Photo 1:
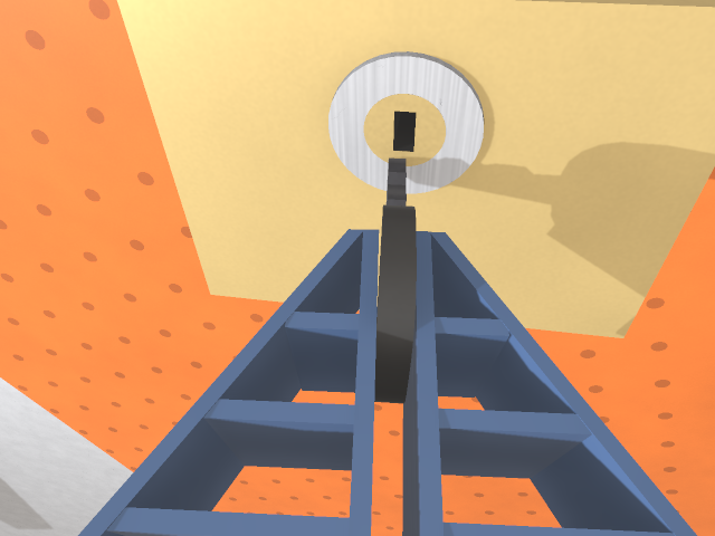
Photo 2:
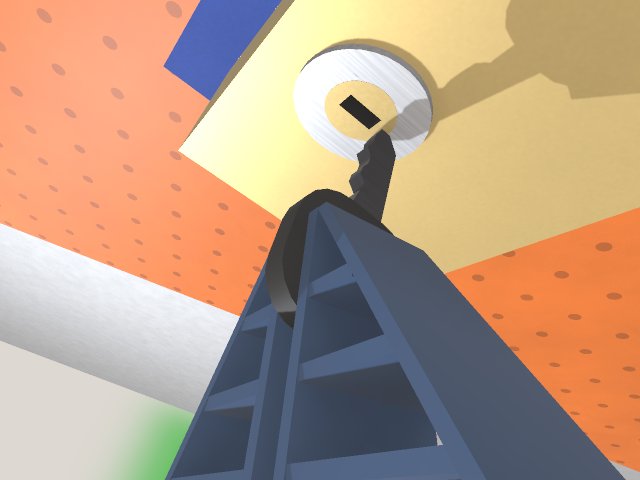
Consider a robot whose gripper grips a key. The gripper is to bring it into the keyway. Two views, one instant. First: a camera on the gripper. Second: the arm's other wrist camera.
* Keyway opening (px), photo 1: (404, 131)
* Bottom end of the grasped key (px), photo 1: (396, 163)
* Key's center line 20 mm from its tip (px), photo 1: (394, 252)
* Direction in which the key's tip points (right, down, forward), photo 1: [0.07, -0.71, 0.71]
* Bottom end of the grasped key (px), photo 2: (380, 136)
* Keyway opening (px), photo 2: (360, 112)
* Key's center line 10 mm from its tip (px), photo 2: (369, 176)
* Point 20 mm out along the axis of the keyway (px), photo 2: (325, 205)
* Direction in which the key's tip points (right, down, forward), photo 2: [0.24, -0.76, 0.61]
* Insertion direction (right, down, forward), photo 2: [0.29, -0.79, 0.54]
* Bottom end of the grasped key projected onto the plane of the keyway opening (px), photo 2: (380, 135)
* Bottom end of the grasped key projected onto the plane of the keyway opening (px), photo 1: (397, 162)
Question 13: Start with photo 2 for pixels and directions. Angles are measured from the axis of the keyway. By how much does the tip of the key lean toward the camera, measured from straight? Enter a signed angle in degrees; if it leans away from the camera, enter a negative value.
-5°
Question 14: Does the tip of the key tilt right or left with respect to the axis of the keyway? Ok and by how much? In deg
Left, 2 degrees
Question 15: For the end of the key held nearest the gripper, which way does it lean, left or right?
right
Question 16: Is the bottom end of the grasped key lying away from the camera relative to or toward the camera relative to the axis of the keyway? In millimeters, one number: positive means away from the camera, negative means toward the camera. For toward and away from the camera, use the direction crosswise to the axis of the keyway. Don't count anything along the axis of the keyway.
3.3
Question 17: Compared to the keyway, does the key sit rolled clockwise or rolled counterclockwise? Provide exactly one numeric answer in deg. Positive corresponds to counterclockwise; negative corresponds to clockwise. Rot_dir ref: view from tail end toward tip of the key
-2
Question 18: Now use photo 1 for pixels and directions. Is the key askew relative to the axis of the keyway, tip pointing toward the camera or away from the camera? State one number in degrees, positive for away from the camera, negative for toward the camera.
1
